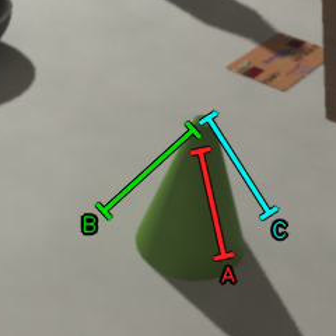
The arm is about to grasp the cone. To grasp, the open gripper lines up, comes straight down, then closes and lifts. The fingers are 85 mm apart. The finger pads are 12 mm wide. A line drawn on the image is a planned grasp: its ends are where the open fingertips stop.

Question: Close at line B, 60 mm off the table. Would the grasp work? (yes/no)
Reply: no
